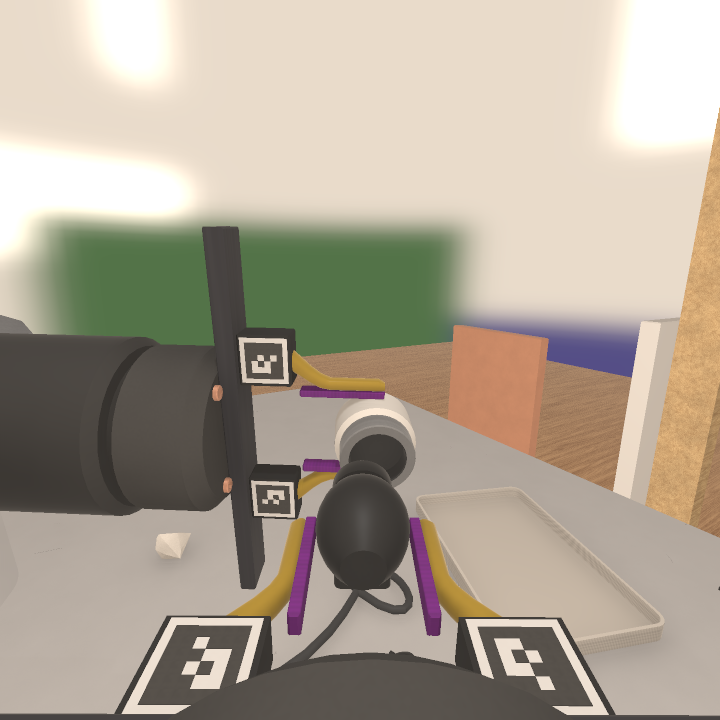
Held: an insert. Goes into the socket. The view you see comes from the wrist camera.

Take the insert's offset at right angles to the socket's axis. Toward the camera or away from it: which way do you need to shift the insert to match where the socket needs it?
Toward
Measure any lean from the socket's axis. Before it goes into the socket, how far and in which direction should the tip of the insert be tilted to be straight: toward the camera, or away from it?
5° toward the camera
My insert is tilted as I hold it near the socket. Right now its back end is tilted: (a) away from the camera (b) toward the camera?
b
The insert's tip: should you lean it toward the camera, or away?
toward
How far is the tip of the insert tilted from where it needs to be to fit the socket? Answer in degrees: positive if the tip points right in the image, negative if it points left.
+2°
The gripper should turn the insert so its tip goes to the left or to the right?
So the tip goes to the left.
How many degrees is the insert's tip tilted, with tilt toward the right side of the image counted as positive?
2°
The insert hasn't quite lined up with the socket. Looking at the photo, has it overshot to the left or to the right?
It has overshot to the left.
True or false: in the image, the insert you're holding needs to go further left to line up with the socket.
False
